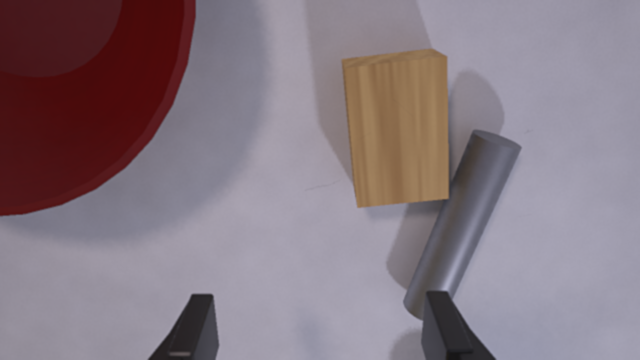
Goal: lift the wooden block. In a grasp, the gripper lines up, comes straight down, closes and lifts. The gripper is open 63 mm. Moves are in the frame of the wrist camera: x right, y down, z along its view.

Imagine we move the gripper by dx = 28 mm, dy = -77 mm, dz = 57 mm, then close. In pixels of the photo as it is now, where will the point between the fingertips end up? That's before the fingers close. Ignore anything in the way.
(386, 98)

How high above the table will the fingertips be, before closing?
9 mm

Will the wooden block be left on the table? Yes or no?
No
